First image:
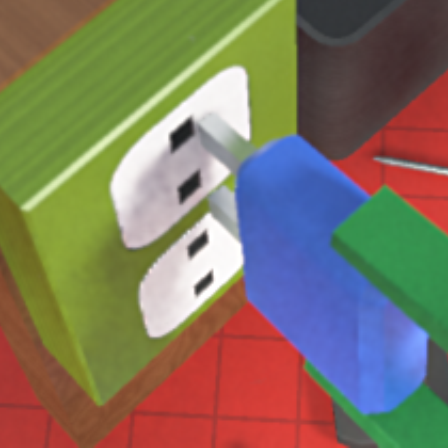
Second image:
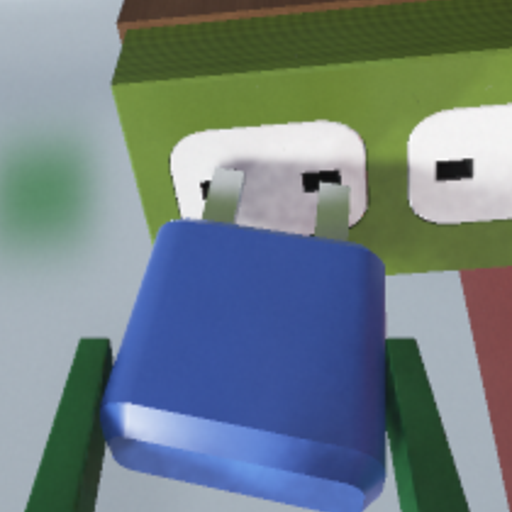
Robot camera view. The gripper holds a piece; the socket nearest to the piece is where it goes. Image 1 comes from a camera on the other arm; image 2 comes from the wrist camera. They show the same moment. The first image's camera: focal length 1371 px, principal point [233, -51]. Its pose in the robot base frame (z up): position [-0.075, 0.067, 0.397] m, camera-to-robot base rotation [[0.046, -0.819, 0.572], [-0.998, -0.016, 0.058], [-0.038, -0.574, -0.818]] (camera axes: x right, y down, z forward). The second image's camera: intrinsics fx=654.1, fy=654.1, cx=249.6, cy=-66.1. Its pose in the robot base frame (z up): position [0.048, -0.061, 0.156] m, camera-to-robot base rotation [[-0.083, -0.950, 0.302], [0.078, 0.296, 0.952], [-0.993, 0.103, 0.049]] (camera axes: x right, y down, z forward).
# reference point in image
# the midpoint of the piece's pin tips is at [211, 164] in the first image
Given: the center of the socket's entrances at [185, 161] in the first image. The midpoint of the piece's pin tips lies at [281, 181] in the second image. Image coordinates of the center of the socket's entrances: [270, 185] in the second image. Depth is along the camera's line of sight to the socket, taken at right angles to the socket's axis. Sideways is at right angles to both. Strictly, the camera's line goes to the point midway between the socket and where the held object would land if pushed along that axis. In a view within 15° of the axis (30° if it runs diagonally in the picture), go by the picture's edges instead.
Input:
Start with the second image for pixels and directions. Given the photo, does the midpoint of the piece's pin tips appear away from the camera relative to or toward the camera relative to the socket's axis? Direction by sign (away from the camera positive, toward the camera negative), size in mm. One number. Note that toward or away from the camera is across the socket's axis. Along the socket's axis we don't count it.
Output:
-4

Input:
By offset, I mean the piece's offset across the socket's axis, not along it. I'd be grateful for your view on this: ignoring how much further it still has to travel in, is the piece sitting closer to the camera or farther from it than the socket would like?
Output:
closer

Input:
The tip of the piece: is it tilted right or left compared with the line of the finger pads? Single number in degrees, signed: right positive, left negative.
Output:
10

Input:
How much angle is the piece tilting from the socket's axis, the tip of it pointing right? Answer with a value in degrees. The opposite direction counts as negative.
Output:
10

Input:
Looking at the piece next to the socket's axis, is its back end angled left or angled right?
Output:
Left

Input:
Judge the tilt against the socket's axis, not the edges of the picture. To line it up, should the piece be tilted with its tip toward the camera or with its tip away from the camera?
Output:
Tilt it 3° with its tip away from the camera.

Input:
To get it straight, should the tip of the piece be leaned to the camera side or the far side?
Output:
Lean it 3° to the far side.

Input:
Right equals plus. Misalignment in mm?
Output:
2 mm

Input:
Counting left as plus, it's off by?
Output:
-2 mm

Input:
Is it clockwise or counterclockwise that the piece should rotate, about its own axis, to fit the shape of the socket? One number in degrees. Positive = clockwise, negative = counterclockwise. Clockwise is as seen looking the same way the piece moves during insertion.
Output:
-7

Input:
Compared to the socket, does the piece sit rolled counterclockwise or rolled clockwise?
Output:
Clockwise

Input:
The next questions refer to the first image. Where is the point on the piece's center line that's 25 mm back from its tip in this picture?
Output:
[299, 245]

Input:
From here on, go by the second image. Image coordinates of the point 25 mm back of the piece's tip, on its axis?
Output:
[263, 296]

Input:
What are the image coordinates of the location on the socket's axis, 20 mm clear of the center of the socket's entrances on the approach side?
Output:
[273, 269]

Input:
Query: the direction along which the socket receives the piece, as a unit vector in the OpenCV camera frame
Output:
[0.00, -0.44, 0.90]

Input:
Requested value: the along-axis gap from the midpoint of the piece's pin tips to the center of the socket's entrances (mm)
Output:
3

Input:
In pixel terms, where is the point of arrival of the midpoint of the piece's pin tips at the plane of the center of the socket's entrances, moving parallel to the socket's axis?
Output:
[281, 171]

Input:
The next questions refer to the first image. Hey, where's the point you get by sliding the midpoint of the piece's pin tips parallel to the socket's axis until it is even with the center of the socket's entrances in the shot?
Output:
[201, 155]
